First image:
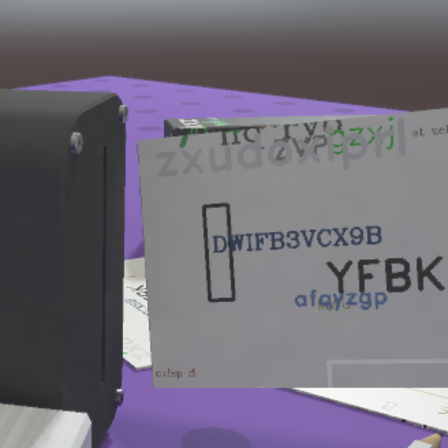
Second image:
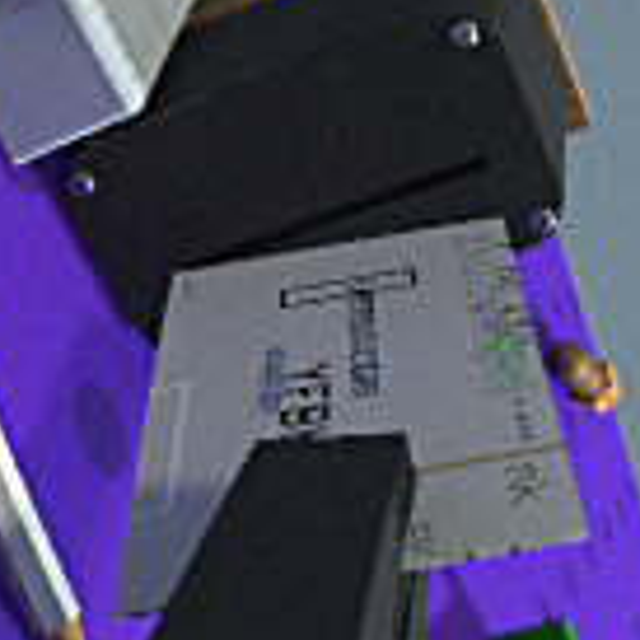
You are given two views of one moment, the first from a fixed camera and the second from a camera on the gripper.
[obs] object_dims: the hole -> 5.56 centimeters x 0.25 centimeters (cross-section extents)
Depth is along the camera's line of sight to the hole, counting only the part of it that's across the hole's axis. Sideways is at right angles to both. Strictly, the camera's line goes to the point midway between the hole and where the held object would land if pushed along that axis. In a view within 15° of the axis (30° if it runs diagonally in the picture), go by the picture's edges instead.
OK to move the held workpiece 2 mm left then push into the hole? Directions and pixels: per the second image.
No. Swing the held workpiece's rear end 7° left and 6° away from the camera, pivoting on its tip. Roll it 15° counterclockwise, as seen from its rear end. Then make that move, and slide it straight in.
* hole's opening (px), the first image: [104, 270]
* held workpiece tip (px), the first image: [145, 264]
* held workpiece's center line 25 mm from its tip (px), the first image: [261, 258]
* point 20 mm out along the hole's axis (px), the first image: [194, 279]
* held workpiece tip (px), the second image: [337, 246]
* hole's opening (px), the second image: [331, 216]
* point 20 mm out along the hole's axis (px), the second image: [313, 276]
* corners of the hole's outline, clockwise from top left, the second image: [183, 264], [483, 155], [489, 168], [189, 276]
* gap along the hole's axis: 9 mm
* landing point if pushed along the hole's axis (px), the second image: [344, 221]
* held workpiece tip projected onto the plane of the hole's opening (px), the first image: [106, 260]

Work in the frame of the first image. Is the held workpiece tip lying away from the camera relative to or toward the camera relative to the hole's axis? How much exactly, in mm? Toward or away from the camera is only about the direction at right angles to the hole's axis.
1 mm away
